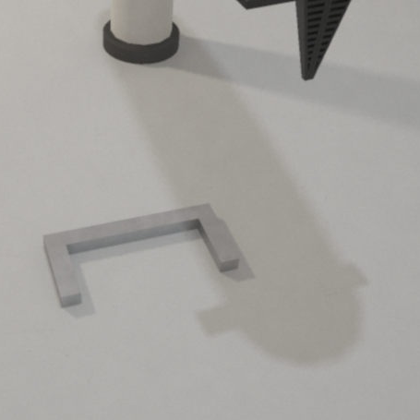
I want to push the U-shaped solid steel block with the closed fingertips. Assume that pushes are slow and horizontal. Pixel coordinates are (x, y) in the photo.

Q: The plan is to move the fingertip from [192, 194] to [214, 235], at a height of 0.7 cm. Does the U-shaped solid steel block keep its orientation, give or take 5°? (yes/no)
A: no
